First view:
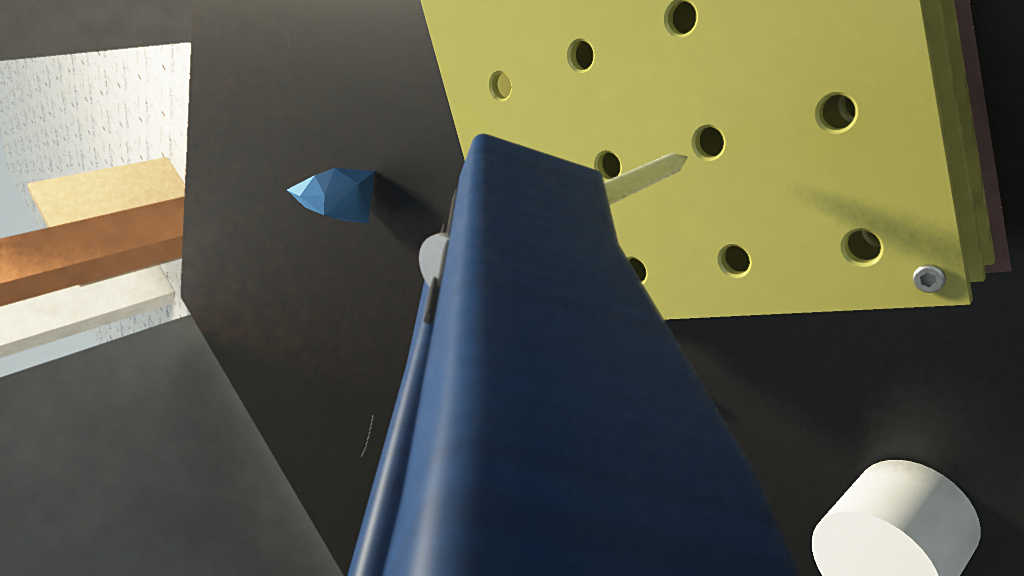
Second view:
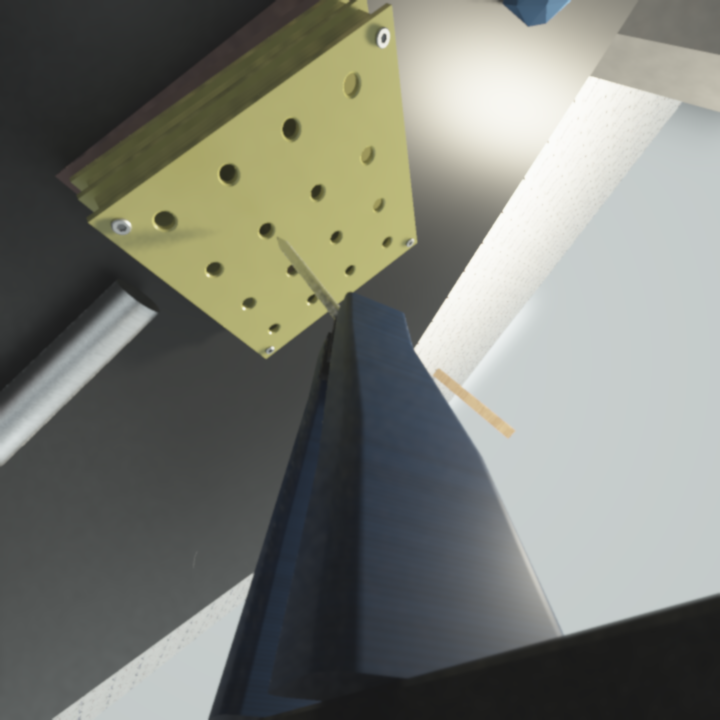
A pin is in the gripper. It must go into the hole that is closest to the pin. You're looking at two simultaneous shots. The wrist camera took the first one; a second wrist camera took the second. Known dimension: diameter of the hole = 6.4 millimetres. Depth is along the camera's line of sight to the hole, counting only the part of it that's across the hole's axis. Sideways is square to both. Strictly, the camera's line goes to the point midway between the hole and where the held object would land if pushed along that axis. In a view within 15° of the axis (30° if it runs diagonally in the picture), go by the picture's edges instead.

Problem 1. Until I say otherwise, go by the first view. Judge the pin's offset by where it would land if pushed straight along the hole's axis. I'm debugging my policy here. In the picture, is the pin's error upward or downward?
Downward
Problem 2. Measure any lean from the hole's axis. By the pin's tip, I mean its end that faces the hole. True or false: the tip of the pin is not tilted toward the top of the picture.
False
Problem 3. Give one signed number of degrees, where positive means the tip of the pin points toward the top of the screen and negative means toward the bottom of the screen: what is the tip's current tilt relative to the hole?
2
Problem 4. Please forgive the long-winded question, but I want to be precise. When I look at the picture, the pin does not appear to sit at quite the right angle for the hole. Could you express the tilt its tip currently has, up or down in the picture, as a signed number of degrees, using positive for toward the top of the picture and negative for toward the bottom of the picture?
+2°
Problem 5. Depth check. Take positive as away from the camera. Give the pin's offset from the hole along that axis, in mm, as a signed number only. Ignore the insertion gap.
+1.6
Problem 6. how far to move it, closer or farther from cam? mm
closer, 1.6 mm
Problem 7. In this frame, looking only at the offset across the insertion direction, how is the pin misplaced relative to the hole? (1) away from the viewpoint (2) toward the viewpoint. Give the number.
1
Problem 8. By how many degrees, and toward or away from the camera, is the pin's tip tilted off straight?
2 degrees, away from the camera.
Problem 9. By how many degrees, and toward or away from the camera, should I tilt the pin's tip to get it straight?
2 degrees, toward the camera.
